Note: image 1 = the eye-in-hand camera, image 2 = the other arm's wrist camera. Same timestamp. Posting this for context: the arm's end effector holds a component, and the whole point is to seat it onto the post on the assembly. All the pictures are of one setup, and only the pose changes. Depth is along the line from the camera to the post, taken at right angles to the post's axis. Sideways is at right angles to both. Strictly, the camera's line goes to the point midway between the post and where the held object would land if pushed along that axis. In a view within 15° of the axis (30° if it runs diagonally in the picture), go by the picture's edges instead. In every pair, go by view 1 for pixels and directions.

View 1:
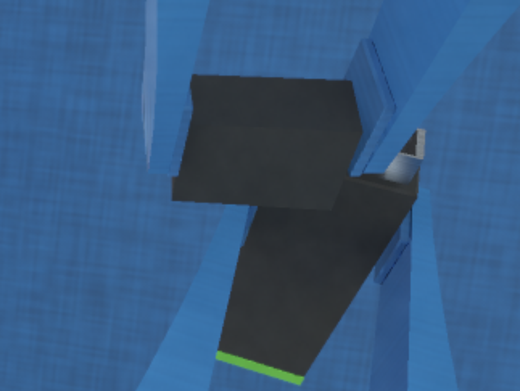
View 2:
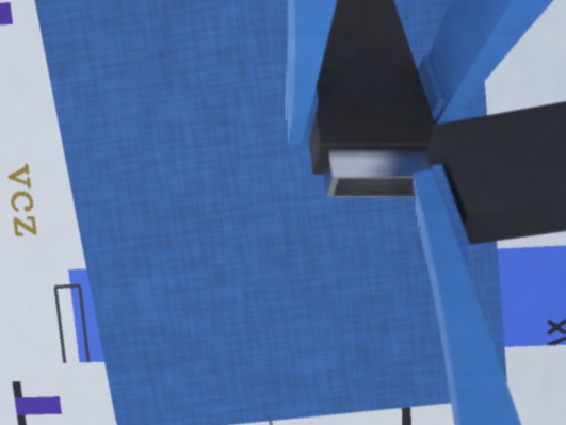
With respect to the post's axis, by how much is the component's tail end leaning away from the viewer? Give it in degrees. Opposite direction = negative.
+1
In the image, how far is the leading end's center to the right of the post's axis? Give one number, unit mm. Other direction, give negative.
-17
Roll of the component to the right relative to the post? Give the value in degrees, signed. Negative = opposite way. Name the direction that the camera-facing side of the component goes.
+13
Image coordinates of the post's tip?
(360, 129)
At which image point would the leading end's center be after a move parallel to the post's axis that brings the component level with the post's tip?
(246, 185)

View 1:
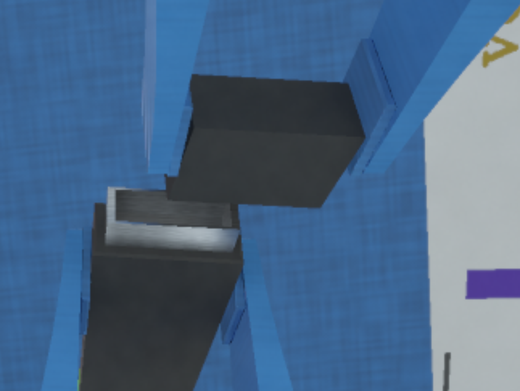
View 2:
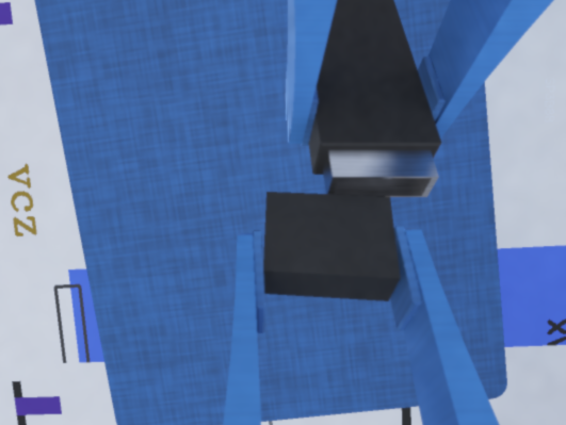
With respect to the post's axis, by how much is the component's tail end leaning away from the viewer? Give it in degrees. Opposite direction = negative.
+2
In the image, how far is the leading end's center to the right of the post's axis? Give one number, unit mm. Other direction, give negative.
+11
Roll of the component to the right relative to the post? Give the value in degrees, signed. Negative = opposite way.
+4
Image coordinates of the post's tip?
(172, 207)
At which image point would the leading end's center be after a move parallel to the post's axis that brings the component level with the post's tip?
(236, 183)

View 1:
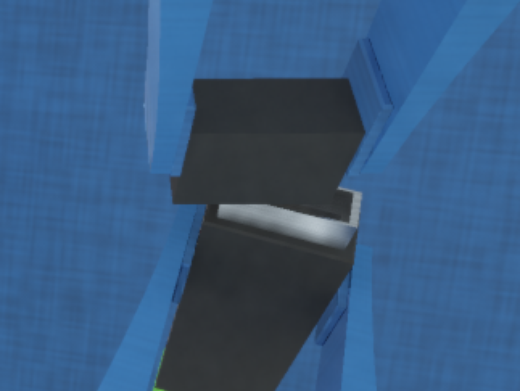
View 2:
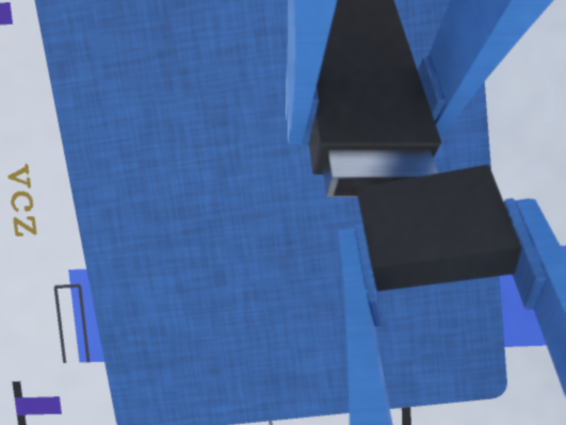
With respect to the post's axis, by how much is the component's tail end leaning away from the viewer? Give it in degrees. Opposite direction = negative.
0
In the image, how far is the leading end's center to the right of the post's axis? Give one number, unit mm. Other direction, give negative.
-10
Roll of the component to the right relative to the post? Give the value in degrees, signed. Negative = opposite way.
+18
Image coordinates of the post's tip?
(292, 193)
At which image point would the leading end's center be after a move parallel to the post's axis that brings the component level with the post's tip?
(244, 181)

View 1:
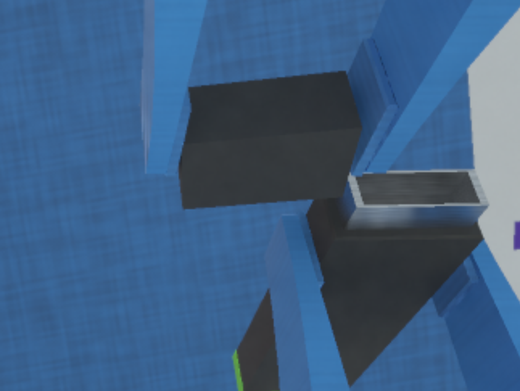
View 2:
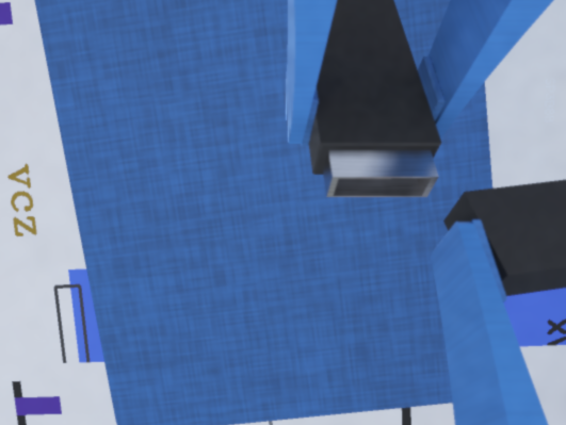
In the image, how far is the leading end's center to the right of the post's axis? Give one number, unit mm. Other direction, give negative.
-29
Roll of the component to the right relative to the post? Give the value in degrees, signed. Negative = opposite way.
-1
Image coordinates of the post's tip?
(416, 188)
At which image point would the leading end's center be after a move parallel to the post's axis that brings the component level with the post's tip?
(253, 183)

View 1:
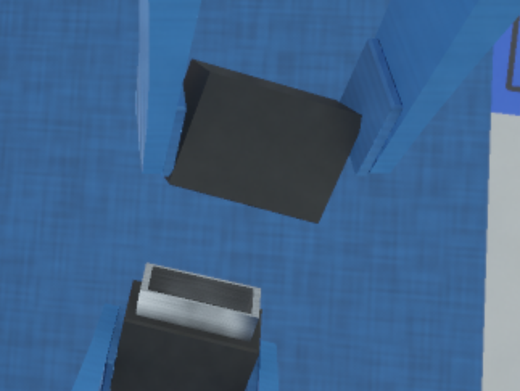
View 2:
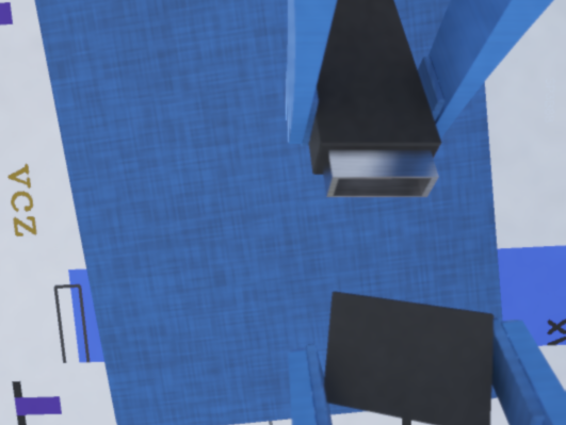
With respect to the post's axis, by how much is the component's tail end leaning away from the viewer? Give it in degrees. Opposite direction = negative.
+26
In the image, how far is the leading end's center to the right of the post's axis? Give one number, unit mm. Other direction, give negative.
+1
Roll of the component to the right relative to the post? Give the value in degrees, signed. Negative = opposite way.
+15
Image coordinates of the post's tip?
(200, 289)
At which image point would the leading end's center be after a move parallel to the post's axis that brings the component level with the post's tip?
(203, 296)

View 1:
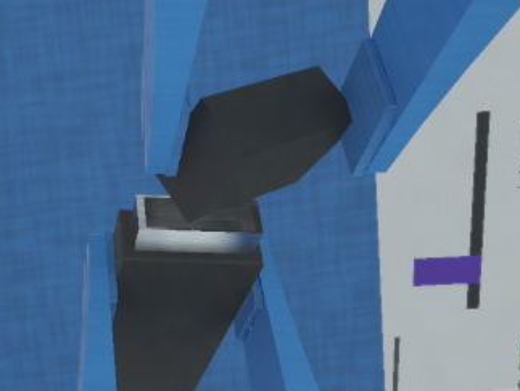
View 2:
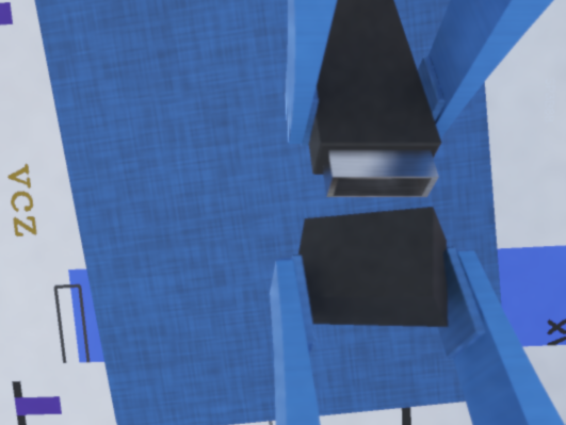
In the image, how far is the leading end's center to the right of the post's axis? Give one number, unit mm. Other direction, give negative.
+2
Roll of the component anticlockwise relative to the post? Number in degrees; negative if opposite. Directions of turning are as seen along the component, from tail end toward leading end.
+30
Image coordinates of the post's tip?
(198, 213)
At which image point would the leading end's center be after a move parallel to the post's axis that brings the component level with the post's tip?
(213, 205)
